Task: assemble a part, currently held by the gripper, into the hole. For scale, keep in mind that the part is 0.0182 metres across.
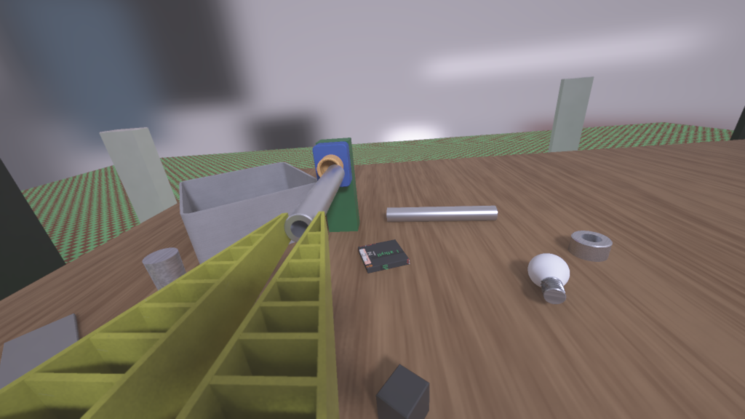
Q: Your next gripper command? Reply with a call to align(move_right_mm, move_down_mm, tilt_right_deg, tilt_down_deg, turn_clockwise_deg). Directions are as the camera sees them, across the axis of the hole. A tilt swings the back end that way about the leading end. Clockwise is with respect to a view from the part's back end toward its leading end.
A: align(-6.5, -3.4, -2, 2, 0)
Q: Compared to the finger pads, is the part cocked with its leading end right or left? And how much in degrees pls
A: 2° left
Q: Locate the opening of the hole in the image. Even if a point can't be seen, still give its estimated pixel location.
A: (329, 170)
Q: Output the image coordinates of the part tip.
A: (335, 173)
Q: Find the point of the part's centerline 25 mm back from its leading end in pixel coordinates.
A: (331, 180)
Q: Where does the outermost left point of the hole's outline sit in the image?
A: (319, 169)
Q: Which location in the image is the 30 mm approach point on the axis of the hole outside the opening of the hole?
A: (322, 179)
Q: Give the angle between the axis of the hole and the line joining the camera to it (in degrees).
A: 20
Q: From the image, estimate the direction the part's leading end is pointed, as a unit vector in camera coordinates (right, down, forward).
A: [0.03, -0.37, 0.93]
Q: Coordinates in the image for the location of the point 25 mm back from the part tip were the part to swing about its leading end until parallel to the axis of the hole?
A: (330, 181)
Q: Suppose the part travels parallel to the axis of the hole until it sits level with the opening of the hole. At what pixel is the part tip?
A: (335, 173)
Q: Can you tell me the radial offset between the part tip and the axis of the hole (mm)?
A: 7.3
